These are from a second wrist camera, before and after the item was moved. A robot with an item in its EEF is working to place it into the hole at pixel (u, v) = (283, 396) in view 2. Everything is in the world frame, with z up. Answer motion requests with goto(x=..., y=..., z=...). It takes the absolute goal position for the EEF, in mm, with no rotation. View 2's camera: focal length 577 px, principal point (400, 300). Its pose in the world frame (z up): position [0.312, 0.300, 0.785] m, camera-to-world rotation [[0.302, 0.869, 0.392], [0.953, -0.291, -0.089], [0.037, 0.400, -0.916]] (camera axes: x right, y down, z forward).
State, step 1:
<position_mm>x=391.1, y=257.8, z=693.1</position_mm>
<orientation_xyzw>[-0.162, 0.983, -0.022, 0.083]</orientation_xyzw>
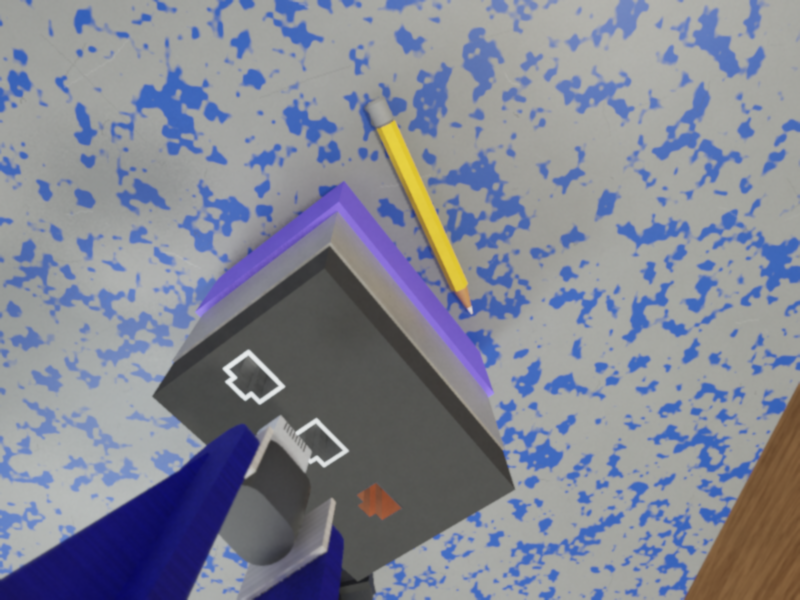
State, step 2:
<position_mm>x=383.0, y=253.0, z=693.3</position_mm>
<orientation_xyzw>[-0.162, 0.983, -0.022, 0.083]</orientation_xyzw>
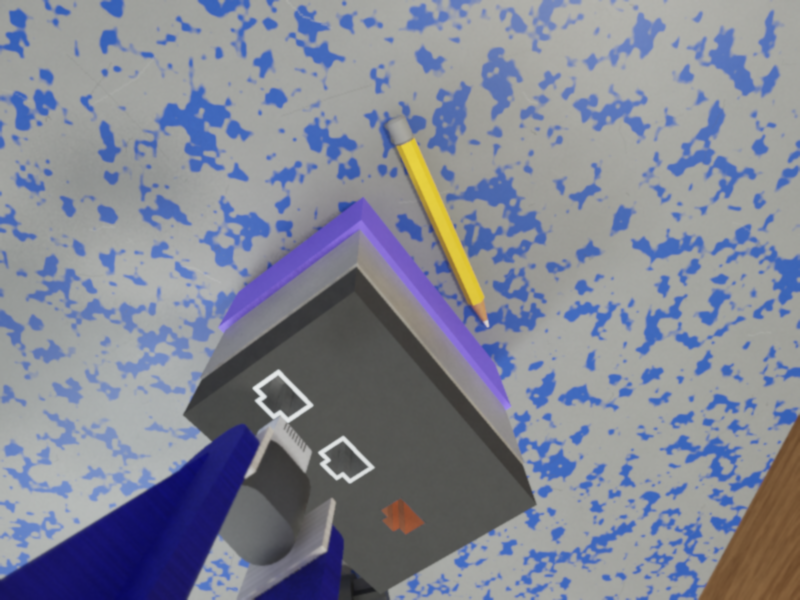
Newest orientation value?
[-0.162, 0.983, -0.022, 0.083]

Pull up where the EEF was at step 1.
x=391.1, y=257.8, z=693.1

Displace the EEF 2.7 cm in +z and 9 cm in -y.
goto(x=383.0, y=163.0, z=720.3)

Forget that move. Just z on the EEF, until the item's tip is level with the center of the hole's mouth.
goto(x=383.0, y=253.0, z=672.8)
